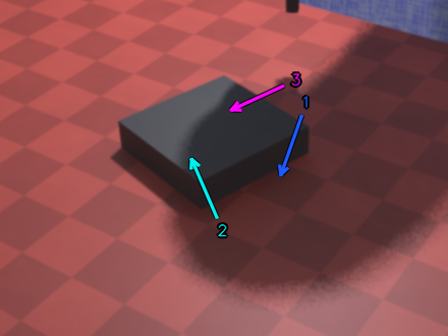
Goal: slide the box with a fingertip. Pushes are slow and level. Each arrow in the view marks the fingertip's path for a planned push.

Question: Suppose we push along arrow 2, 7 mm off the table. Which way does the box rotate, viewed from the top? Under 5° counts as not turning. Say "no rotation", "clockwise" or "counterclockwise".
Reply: clockwise
